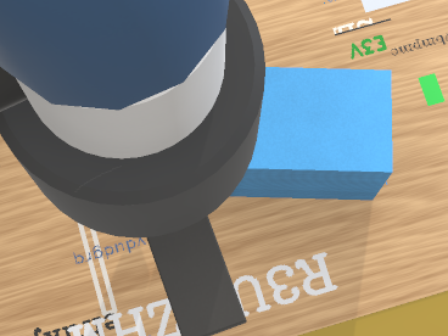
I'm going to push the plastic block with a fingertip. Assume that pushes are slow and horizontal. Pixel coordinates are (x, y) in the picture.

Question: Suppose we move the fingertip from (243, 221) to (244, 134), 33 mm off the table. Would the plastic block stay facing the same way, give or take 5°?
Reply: No.
